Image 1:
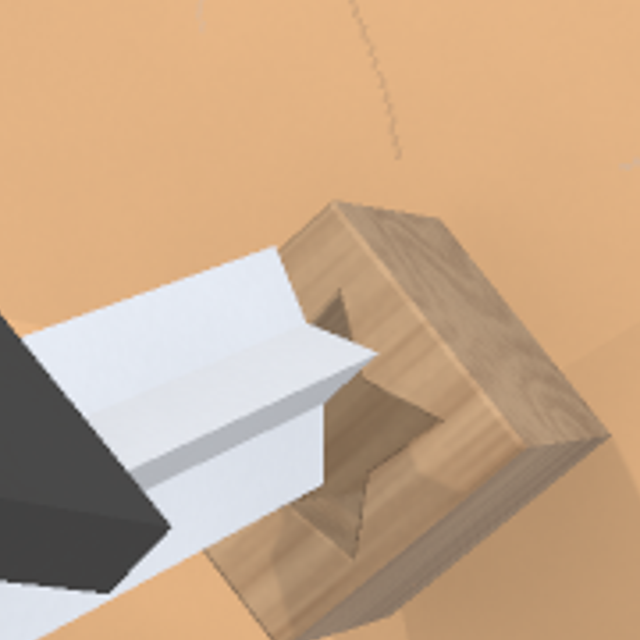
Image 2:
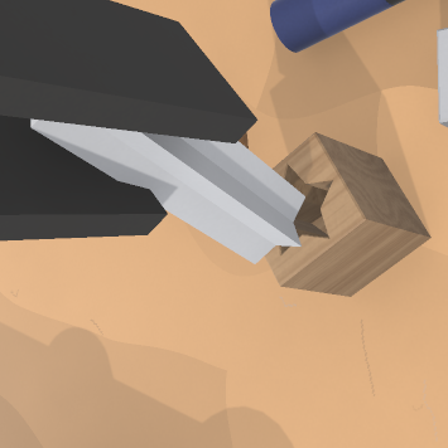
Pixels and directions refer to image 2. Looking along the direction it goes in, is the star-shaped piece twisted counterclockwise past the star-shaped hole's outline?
Yes.
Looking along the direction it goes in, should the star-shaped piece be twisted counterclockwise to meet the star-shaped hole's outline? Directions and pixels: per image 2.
No.
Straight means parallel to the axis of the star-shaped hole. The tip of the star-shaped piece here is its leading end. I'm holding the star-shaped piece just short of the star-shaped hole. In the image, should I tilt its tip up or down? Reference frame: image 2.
Up
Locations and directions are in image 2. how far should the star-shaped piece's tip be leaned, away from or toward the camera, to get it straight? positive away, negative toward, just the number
-6°
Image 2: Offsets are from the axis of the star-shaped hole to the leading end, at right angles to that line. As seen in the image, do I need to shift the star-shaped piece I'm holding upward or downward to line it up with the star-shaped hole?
upward
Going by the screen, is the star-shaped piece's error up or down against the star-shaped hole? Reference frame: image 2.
The error is down on the screen.
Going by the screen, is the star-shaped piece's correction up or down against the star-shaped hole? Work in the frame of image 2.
The correction is up on the screen.
